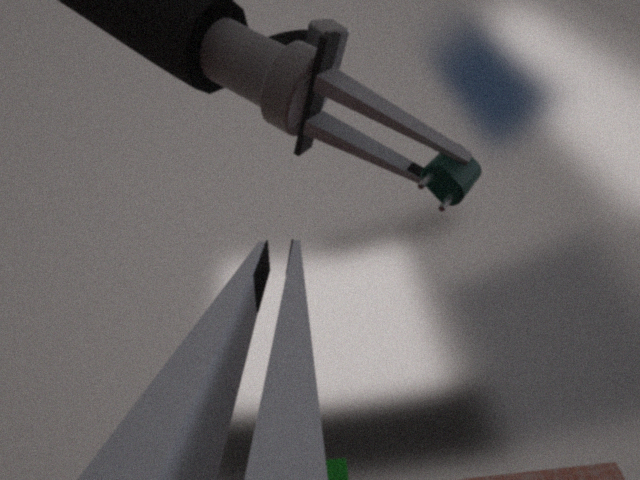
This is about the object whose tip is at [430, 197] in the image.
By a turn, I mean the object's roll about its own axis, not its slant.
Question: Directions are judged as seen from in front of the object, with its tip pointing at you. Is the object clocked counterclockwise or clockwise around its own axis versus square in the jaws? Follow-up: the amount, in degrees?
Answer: 18 degrees clockwise

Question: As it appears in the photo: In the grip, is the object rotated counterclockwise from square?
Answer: No

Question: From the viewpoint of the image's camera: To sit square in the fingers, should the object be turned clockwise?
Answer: No
